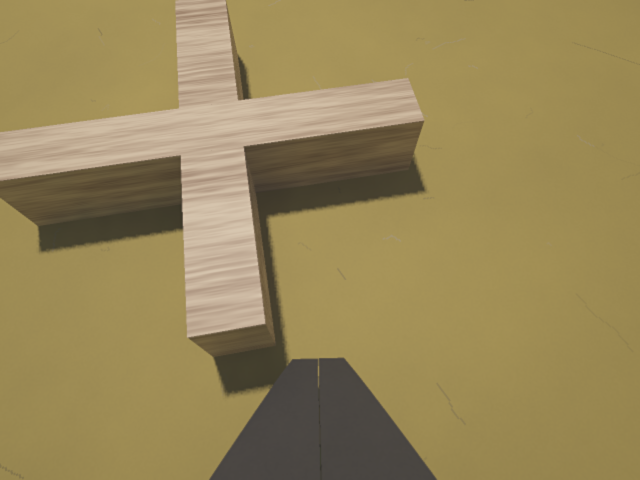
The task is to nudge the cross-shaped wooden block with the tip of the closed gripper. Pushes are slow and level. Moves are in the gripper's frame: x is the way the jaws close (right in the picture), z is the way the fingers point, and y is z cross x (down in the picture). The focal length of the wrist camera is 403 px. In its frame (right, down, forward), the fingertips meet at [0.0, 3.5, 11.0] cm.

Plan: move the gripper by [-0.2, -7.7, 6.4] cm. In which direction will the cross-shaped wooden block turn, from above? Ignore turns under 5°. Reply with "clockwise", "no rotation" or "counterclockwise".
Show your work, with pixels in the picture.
The push goes from [318, 369] to [307, 97].
In the picture, it goes mostly up.
The center of mass is at [219, 153].
The push's line passes right of the center of mass.
Pushing up, right of the center of mass, turns it counterclockwise.
Answer: counterclockwise
